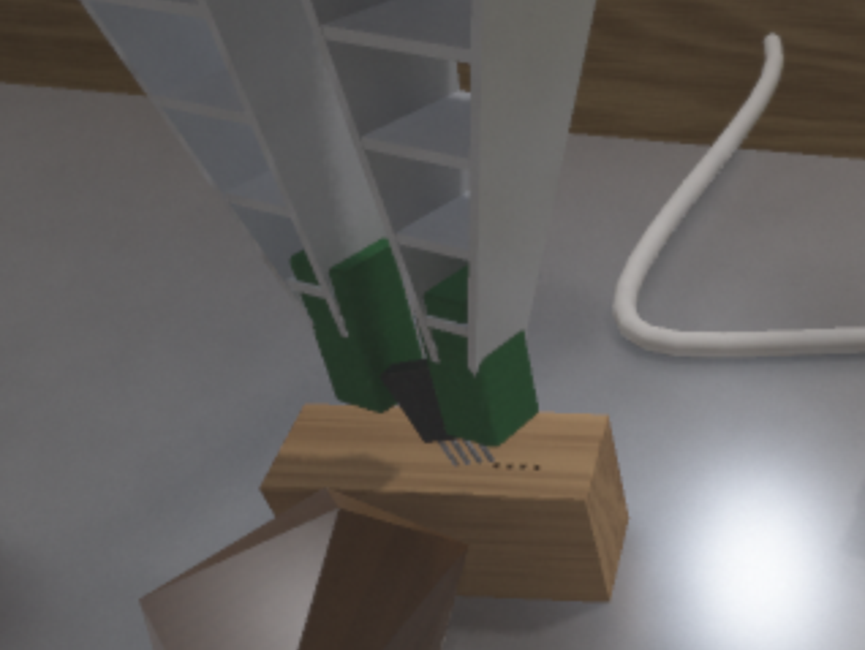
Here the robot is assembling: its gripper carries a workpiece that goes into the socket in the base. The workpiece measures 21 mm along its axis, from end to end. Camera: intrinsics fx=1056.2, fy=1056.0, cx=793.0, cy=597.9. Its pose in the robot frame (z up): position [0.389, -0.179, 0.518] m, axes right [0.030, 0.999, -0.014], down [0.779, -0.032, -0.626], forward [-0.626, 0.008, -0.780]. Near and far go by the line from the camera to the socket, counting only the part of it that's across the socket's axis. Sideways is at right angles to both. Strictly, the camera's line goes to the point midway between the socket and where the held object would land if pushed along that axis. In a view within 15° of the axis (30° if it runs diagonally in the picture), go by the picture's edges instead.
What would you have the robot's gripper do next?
Tilt the workpiece's upper end 13° right and 12° closer to the camera, pivoting on its tip. Twist it 8° counterclockwise, as seen from its upper end. Move the workpiece 7 mm right and 4 mm farther from the camera. Then push it straight in.

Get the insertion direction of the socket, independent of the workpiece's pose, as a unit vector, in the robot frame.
[0.00, 0.00, -1.00]

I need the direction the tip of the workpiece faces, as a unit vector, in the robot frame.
[0.11, 0.28, -0.95]

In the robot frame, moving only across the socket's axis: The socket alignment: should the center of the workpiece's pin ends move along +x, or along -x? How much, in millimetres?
6 mm -x

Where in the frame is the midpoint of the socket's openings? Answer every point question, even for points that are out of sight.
(516, 466)

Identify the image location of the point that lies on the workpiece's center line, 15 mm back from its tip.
(429, 394)

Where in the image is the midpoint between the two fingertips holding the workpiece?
(437, 406)

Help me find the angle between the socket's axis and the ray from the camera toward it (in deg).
48

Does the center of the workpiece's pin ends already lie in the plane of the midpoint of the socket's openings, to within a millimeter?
No

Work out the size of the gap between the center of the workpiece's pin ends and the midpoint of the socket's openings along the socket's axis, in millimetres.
7

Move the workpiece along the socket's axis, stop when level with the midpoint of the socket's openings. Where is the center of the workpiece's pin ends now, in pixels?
(484, 491)

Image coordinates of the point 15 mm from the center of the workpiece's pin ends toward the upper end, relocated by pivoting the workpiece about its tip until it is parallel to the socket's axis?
(451, 397)
